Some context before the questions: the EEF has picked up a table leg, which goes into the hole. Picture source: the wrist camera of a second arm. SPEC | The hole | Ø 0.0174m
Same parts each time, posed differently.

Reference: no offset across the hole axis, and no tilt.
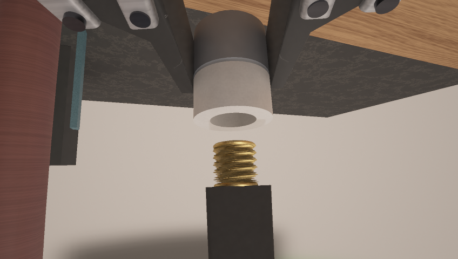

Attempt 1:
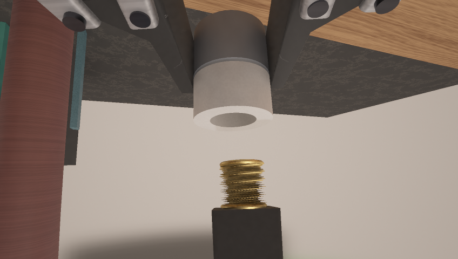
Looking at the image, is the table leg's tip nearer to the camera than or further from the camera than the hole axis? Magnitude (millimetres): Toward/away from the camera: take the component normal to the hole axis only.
1.5 mm nearer
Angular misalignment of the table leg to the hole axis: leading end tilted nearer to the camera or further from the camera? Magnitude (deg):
0.0 deg
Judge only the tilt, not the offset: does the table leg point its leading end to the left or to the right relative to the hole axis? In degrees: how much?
0.0 deg
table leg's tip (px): [241, 162]
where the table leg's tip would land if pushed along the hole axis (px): [239, 119]
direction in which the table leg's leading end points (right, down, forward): [-0.04, -0.96, 0.28]

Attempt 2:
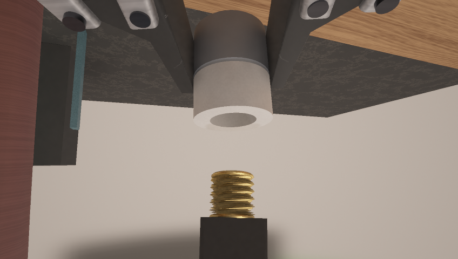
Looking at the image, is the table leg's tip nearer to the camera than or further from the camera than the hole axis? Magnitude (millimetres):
3.3 mm further
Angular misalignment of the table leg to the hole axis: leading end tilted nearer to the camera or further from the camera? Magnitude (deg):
7.6 deg further
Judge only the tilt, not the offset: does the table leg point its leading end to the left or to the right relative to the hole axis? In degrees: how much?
2.8 deg right
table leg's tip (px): [232, 174]
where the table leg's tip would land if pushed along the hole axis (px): [230, 123]
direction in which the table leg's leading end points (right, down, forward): [0.02, -0.92, 0.40]

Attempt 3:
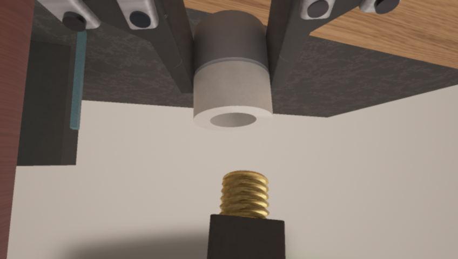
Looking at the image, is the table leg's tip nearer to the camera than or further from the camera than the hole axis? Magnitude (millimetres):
1.6 mm nearer
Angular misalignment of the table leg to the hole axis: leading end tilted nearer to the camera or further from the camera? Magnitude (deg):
19.5 deg further
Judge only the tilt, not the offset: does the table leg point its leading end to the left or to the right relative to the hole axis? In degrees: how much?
5.0 deg right
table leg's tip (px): [245, 179]
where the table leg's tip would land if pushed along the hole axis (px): [241, 118]
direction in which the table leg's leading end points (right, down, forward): [0.07, -0.82, 0.57]

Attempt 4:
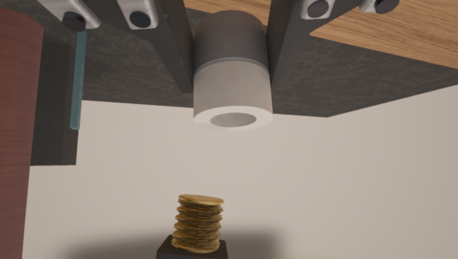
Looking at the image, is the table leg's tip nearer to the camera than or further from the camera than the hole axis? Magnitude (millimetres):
1.0 mm nearer
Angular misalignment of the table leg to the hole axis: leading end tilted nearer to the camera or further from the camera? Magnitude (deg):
5.0 deg nearer
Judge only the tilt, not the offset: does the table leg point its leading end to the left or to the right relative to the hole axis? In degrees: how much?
8.4 deg right
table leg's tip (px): [201, 197]
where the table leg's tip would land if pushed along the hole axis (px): [201, 120]
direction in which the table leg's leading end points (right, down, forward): [0.12, -0.97, 0.20]

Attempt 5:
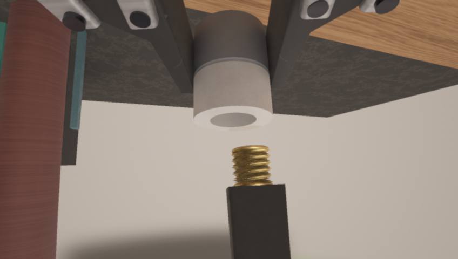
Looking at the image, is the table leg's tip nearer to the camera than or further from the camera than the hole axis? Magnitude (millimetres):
11.7 mm further
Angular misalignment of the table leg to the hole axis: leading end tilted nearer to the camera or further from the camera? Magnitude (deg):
0.6 deg further
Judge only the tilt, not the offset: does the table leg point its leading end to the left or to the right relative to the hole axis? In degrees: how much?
0.9 deg left
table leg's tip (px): [250, 149]
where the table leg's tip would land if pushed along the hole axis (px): [248, 128]
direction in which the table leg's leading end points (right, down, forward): [-0.05, -0.96, 0.29]

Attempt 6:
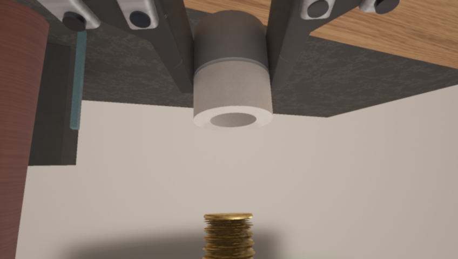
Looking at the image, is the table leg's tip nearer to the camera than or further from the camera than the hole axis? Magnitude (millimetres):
5.2 mm nearer
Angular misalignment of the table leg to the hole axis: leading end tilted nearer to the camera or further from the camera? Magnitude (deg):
1.9 deg further
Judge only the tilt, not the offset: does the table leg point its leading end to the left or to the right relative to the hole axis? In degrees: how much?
0.7 deg right
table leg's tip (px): [228, 213]
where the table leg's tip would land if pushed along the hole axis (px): [225, 116]
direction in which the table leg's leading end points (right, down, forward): [-0.02, -0.95, 0.31]

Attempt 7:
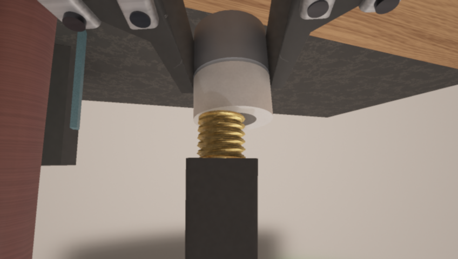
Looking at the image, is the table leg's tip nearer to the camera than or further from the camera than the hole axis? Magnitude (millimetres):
8.9 mm nearer
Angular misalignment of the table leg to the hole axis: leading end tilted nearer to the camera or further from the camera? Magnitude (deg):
1.1 deg nearer
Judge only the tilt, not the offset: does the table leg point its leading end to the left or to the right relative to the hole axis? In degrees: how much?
1.9 deg right
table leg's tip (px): [221, 117]
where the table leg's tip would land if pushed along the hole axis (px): [221, 112]
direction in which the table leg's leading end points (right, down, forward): [0.00, -0.97, 0.26]
